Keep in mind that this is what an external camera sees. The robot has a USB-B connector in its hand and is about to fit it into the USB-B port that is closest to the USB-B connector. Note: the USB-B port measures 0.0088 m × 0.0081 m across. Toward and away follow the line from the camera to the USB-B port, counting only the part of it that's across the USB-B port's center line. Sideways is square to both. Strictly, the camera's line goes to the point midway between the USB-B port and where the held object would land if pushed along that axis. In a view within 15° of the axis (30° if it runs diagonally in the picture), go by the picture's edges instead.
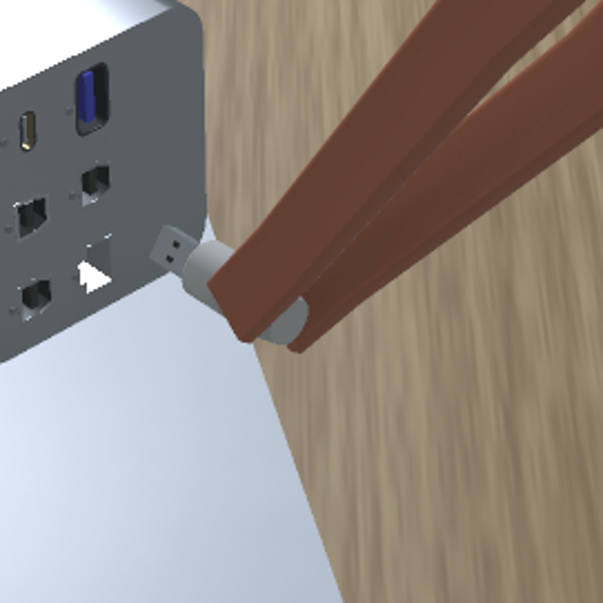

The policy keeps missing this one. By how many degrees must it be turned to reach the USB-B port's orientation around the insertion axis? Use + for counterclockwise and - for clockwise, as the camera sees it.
35°

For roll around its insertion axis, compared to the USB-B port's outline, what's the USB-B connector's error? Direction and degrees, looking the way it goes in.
Clockwise 35°

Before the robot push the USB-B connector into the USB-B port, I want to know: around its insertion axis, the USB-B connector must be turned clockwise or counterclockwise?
Counterclockwise

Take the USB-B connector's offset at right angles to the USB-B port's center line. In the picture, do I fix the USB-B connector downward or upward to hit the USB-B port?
Fix it upward in the picture.
